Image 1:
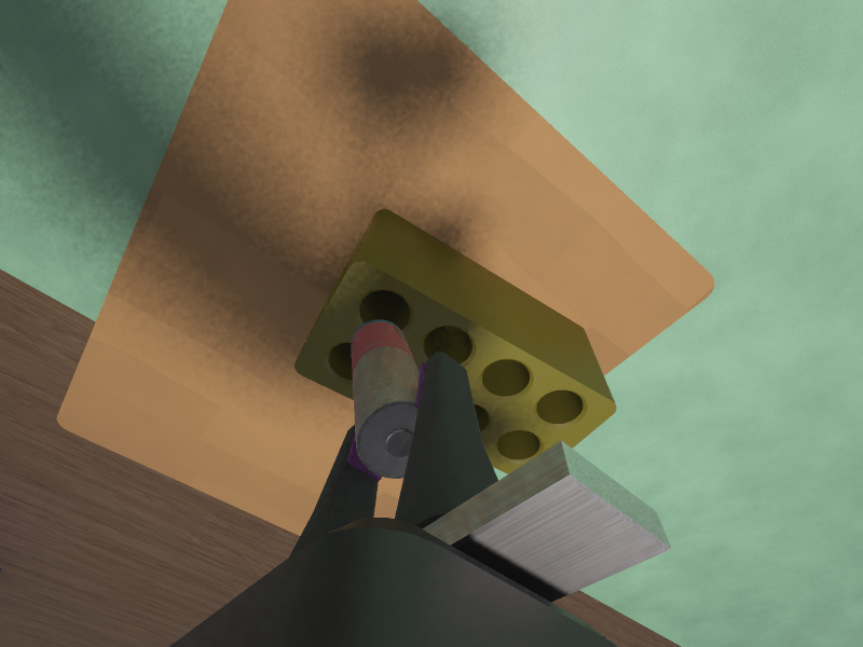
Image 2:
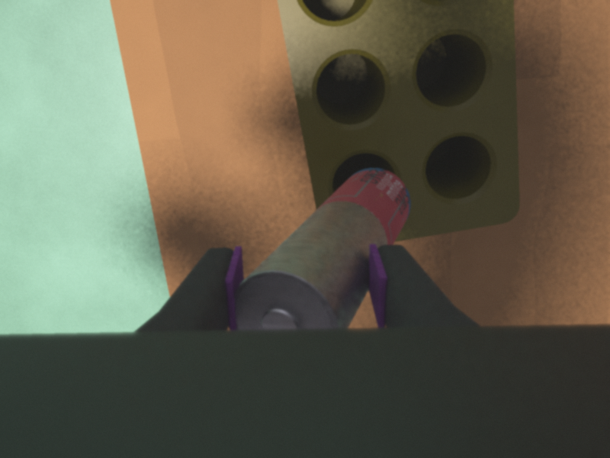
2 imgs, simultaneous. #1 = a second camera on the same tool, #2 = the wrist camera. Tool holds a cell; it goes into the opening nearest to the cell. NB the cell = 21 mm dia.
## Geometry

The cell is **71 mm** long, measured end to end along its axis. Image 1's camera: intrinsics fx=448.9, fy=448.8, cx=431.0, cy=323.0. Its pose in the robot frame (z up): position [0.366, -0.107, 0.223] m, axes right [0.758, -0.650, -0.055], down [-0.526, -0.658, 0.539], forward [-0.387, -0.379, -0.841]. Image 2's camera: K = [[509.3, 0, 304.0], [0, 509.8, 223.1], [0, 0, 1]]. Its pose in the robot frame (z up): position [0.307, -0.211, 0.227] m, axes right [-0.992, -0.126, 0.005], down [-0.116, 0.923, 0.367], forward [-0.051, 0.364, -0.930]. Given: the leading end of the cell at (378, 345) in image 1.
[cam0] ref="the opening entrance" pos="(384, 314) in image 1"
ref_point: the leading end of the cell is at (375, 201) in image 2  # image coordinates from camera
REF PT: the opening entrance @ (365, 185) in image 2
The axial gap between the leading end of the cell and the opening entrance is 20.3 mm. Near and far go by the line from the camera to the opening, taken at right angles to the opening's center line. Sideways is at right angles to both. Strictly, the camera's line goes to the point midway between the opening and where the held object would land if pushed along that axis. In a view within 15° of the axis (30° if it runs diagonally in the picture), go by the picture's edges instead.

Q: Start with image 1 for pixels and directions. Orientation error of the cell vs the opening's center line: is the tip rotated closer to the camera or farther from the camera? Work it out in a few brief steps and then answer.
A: Tip at (378, 345)
50 mm back along its center line: (392, 403)
If it were straight, that would be at (352, 445)
The difference has a component of 41.0 px closer to the camera
At about 2.49 px/mm, that's 41.0 / 2.49 = 16.5 mm
Its rear end leans asin(16.5 / 50) = 19° that way, so its tip points farther from the camera
Answer: Farther
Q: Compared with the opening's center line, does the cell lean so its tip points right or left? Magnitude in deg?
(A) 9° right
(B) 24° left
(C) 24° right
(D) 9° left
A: D
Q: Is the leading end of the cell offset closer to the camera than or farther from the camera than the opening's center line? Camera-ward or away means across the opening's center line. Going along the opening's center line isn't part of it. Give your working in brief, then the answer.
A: Image 1: tip at (378, 345), opening at (384, 314)
Image 2: tip at (375, 201), opening at (365, 185)
Let g be the gap along the axis, d the offset away from image 1's camera, and s the offset to the right in image 1
s ≈ 0.9 mm
In image 1 it looks 12.0 mm out along the axis: 0.54 g + 0.84 d = 12.0
In image 2 it looks 1.2 mm across the axis (right is positive): 1.0 d - 0.06 s = 1.2
Solving: g = 20.3 mm, d = 1.3 mm
Answer: Farther
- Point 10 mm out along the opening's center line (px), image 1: (380, 327)
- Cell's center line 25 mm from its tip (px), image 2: (352, 232)
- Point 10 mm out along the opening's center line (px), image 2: (368, 195)
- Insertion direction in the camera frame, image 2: [0.00, -0.37, 0.93]
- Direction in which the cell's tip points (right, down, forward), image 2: [0.36, -0.35, 0.87]
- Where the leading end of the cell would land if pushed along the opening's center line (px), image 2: (367, 181)
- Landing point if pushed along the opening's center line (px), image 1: (386, 317)
